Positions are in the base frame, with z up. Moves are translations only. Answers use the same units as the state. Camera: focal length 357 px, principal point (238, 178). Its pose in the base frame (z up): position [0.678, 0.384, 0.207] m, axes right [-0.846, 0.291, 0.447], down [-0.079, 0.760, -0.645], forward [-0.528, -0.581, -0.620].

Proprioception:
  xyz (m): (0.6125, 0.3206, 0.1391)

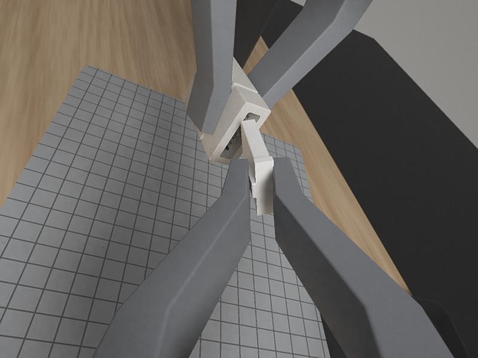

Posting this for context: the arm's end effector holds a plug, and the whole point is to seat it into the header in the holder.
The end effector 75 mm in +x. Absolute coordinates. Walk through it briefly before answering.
Now at (0.6125, 0.3206, 0.1391)
Move by (0.0750, 0.0000, 0.0000)
x: 0.6125 + 0.0750 = 0.6875
y: 0.3206 + 0.0000 = 0.3206
z: 0.1391 + 0.0000 = 0.1391
=> (0.6875, 0.3206, 0.1391)
